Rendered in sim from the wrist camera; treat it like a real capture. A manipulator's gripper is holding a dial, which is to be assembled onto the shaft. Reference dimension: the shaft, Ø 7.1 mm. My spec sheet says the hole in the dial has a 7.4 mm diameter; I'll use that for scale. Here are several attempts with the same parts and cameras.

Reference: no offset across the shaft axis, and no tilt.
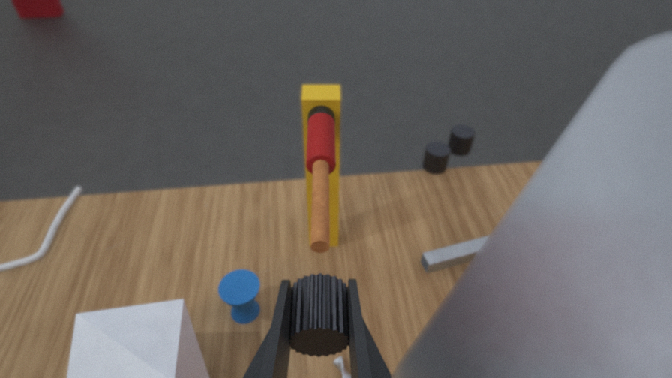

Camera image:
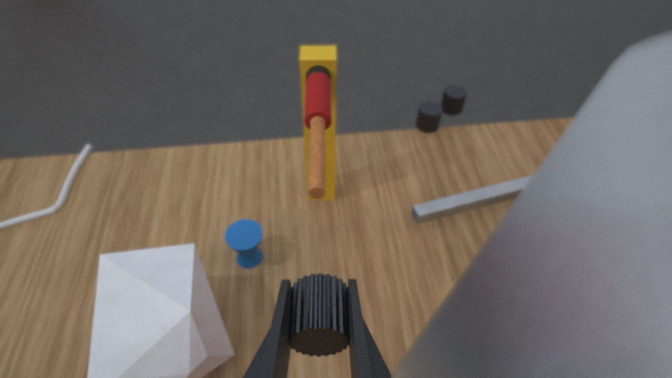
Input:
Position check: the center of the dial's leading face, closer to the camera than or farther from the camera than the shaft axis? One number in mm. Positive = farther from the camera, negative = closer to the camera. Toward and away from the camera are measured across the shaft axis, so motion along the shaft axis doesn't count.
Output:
-4.1
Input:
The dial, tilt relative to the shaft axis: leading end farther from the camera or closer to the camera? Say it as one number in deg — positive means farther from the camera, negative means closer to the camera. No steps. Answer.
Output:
5
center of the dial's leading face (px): (319, 289)
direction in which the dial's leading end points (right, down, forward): [-0.02, -0.70, 0.72]

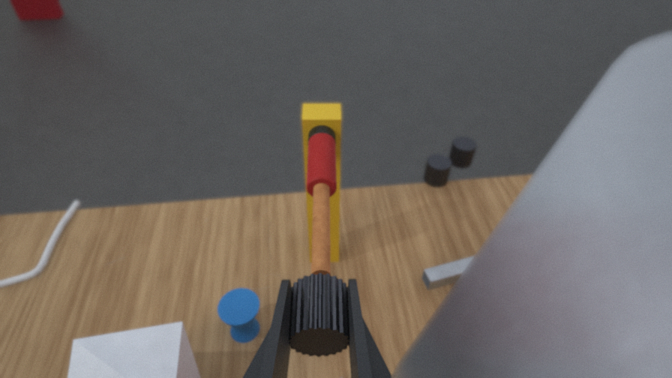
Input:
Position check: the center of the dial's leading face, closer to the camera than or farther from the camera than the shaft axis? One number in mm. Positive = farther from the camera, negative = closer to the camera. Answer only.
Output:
-5.5
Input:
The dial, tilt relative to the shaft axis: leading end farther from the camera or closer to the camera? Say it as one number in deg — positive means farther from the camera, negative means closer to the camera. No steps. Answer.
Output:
0
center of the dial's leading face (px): (319, 289)
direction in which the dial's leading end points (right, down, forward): [-0.02, -0.70, 0.72]

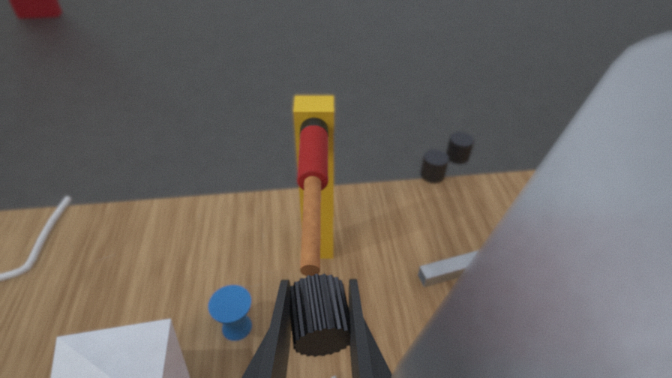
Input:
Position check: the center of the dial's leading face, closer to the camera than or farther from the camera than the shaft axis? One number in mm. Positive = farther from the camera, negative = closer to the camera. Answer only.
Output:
0.0
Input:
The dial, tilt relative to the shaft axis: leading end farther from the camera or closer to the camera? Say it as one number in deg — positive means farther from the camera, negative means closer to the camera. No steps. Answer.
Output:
-1
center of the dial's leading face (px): (315, 289)
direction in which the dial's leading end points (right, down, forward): [-0.16, -0.71, 0.69]

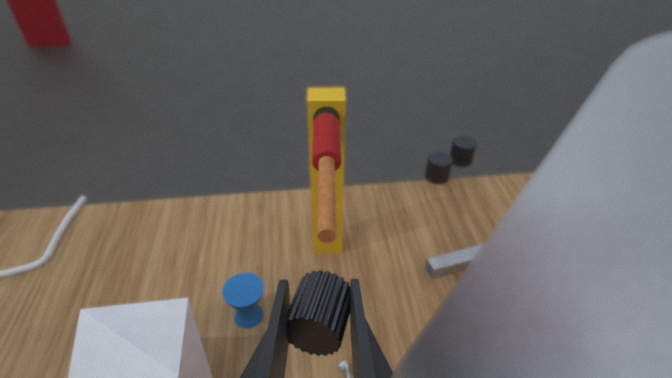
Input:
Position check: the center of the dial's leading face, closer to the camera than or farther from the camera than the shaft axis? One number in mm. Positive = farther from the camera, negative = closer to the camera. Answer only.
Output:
3.9
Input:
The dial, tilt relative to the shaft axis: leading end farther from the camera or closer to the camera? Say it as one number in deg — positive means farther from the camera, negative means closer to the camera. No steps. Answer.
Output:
3
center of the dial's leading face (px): (327, 289)
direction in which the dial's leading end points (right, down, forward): [0.25, -0.59, 0.77]

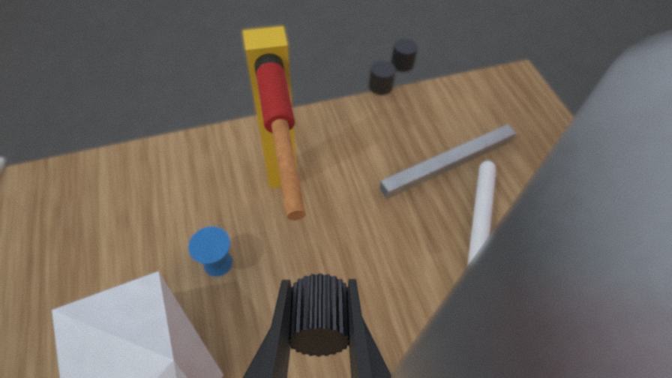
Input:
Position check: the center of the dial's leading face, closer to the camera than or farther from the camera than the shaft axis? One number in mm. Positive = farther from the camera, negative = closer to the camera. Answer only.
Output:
0.9
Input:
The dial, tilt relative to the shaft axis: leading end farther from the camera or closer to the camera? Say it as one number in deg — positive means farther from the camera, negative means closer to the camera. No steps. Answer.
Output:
14
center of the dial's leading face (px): (319, 289)
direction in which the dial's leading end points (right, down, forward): [-0.02, -0.70, 0.72]

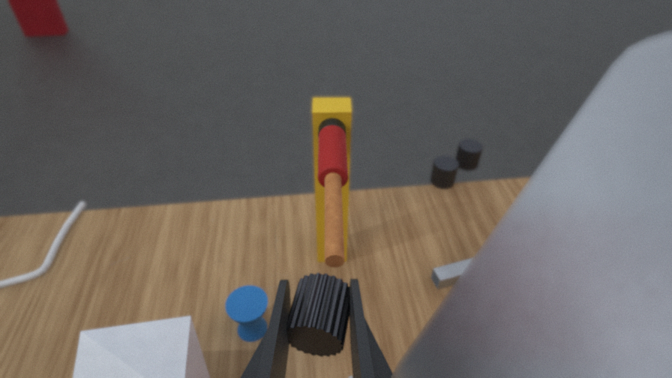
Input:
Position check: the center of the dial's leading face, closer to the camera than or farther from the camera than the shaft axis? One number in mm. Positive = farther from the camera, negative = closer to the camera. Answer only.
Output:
0.7
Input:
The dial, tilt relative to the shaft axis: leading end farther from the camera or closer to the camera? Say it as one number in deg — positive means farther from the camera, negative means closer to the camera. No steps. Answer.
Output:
-2
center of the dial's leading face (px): (325, 289)
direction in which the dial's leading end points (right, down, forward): [0.19, -0.69, 0.70]
